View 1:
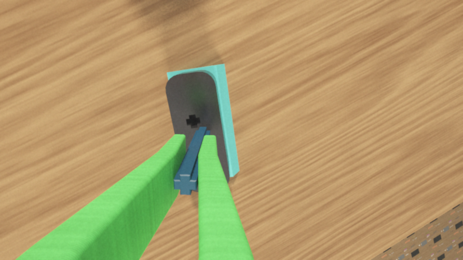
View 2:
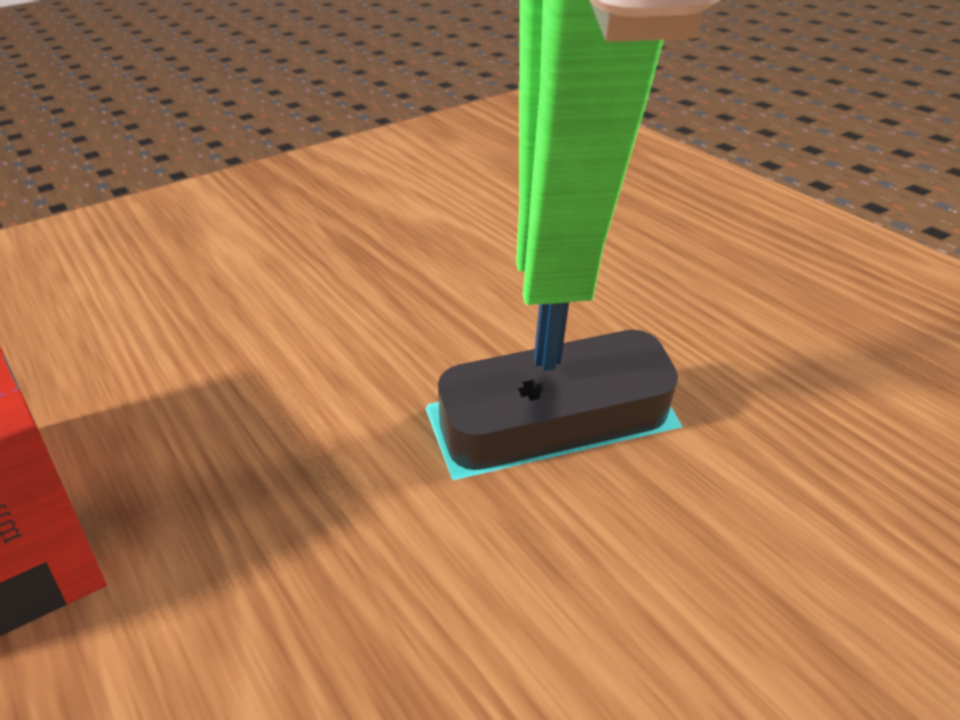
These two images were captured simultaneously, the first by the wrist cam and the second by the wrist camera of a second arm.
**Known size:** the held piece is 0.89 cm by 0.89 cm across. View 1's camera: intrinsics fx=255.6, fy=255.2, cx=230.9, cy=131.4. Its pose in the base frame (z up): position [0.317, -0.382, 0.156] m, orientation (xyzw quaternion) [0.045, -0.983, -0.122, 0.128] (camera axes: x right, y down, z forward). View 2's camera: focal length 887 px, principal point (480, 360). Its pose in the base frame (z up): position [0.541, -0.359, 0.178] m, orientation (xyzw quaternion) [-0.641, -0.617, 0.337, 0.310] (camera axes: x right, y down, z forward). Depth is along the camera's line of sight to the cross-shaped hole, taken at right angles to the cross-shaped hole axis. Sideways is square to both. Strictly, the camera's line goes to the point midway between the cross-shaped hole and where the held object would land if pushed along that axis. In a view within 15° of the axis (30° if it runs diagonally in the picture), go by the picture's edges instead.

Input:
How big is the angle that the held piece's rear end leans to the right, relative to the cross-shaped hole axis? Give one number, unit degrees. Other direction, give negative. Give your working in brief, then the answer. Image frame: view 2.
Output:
Leading end at (547, 361)
20 mm back along its center line: (551, 321)
If it were straight, that would be at (551, 320)
The difference has a component of 0.6 px to the right
At about 3.04 px/mm, that's 0.6 / 3.04 = 0.2 mm
Its rear end leans asin(0.2 / 20) = 1° that way, so its leading end points to the left
Answer: +1
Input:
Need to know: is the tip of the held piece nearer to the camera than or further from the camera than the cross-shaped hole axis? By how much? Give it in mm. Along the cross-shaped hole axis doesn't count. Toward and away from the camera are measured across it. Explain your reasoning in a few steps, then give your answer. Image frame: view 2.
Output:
View 2: leading end at (547, 361), cross-shaped hole at (531, 390)
View 1: leading end at (203, 133), cross-shaped hole at (193, 121)
Let g be the gap along the axis, d the offset away from view 2's camera, and s the offset to the right in view 2
s ≈ 4.3 mm
In view 2 it looks 10.4 mm out along the axis: 0.65 g + 0.76 d - 0.01 s = 10.4
In view 1 it looks 9.0 mm across the axis (right is positive): 0.98 d + 0.21 s = 9.0
Solving: g = 6.4 mm, d = 8.3 mm
Answer: 8.3 mm further
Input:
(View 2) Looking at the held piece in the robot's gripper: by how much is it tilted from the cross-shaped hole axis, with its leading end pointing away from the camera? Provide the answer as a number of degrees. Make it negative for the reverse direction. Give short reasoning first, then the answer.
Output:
If it were straight, the held piece would be seen about 42° from end-on
It's seen about 41° from end-on
Its rear end leans 42 - 41 = 1° nearer to the camera, so its leading end points further from the camera
Answer: +1
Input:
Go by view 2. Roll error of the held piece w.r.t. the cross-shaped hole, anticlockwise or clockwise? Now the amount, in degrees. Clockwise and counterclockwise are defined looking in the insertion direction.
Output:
9° clockwise
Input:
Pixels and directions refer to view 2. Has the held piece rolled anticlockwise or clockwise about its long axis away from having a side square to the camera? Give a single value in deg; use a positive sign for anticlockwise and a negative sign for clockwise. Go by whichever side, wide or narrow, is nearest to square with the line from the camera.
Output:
+15
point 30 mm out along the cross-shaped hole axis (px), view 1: (186, 135)
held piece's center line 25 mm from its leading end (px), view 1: (198, 146)
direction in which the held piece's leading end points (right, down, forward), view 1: [0.00, -0.29, 0.96]
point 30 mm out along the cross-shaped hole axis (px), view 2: (537, 329)
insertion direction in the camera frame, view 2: [-0.01, 0.67, 0.74]
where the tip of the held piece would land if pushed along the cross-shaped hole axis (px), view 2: (545, 373)
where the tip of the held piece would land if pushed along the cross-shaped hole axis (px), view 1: (204, 130)
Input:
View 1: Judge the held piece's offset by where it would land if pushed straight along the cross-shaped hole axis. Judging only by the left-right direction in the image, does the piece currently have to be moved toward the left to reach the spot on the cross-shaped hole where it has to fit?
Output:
Yes
